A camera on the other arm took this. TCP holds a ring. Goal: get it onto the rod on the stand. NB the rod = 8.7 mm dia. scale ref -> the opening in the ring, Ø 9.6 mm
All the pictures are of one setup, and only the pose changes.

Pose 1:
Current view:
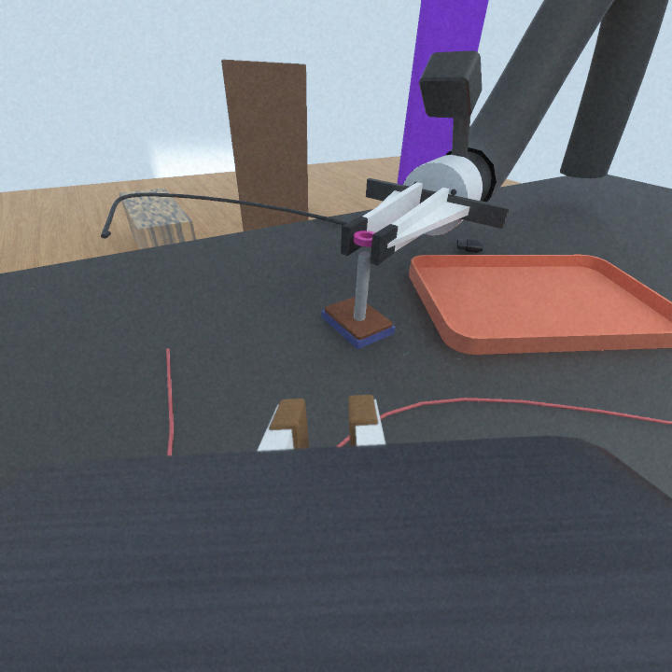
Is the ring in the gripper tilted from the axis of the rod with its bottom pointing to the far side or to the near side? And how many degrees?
0°

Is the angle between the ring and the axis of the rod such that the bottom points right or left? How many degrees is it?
0°

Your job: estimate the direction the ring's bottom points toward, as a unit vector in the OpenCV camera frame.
[-0.05, 0.79, 0.61]

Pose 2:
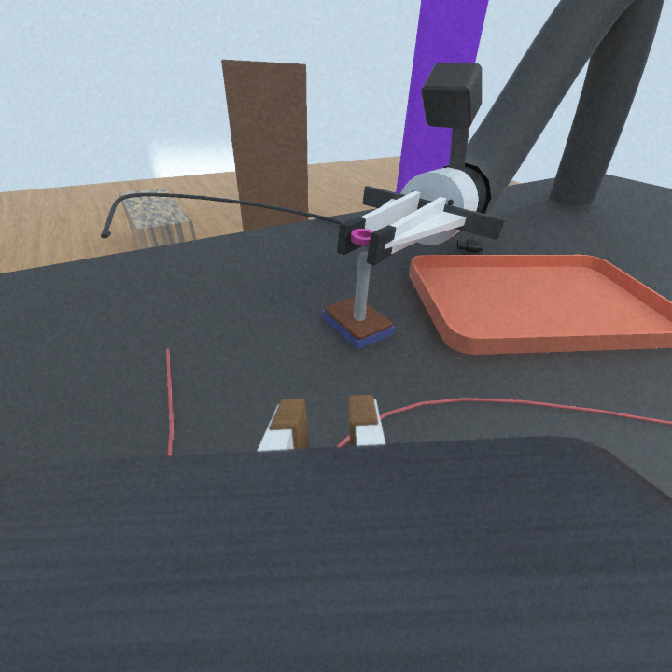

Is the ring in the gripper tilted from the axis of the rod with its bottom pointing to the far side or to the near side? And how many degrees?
far side, 3°

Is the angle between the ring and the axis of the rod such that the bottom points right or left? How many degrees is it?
left, 2°

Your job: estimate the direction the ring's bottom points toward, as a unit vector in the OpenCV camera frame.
[-0.08, 0.76, 0.65]

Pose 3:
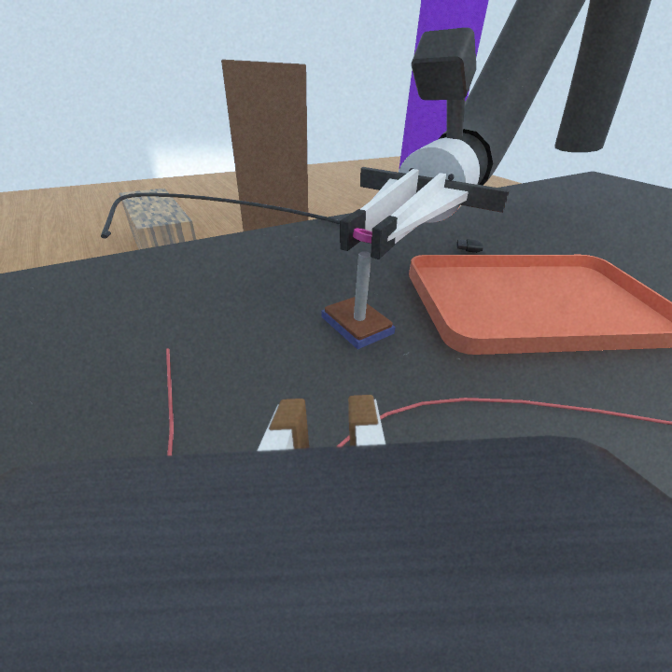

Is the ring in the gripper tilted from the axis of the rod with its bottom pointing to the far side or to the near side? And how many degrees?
near side, 9°

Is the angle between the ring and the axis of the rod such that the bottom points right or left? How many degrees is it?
left, 10°

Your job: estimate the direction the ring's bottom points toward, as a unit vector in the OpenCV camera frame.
[-0.23, 0.85, 0.47]

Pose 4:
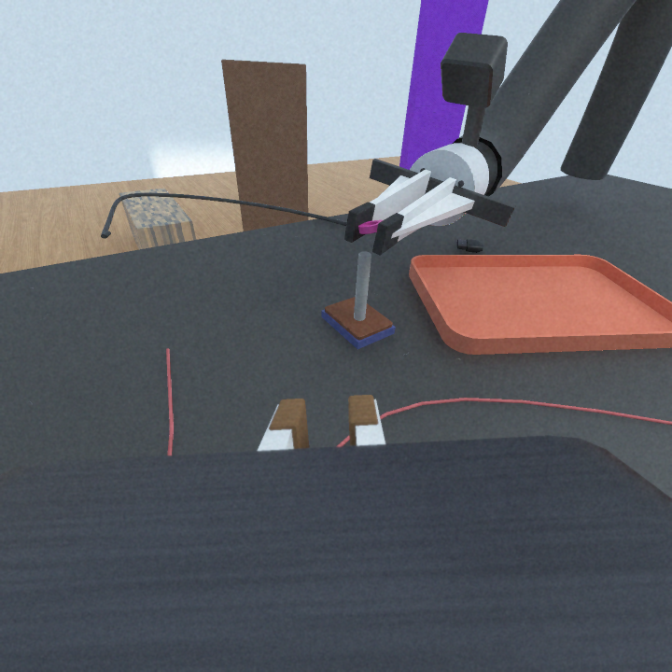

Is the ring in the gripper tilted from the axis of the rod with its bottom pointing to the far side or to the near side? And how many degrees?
near side, 9°

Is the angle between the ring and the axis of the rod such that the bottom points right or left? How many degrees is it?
right, 15°

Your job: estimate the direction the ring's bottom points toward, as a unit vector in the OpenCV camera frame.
[0.20, 0.87, 0.45]

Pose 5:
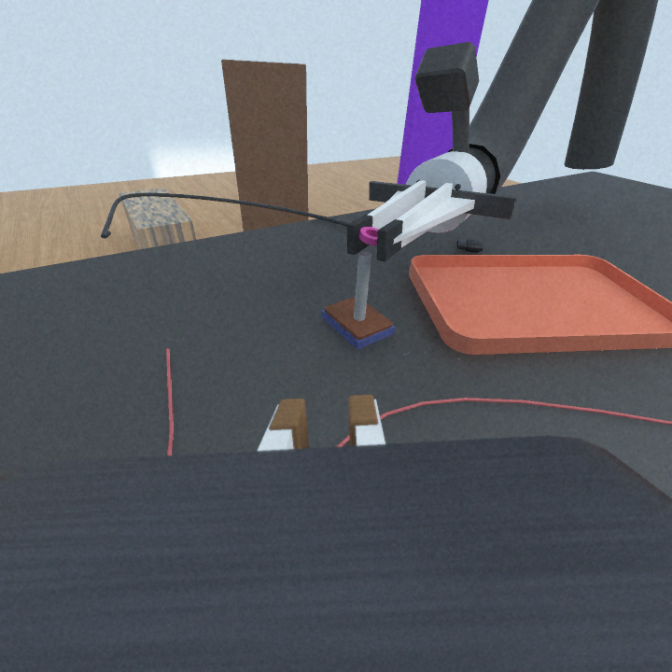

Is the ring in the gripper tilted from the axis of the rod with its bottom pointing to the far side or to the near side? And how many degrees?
far side, 5°

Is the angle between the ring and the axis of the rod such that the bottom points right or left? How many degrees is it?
left, 9°

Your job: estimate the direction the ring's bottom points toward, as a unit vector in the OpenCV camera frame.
[-0.20, 0.72, 0.66]

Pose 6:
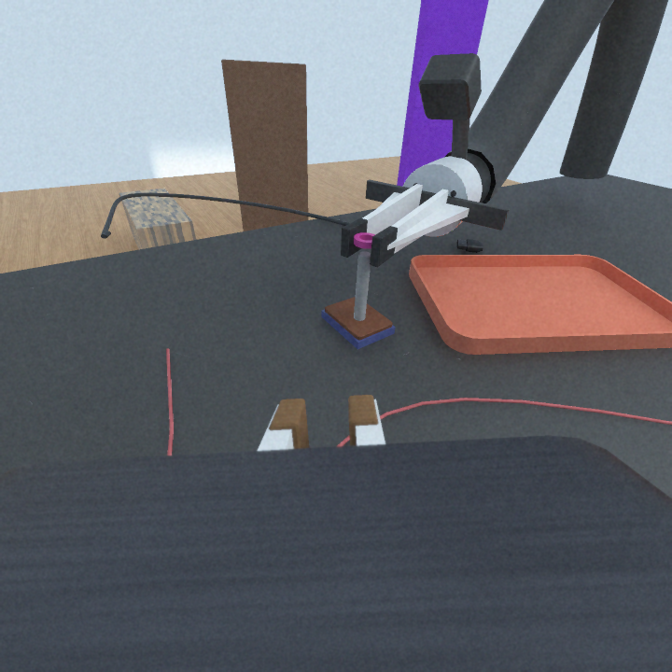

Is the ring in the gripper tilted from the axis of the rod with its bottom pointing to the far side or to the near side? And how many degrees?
0°

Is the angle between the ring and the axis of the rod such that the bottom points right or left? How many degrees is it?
0°

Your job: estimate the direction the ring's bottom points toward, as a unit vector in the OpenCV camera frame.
[-0.05, 0.79, 0.61]
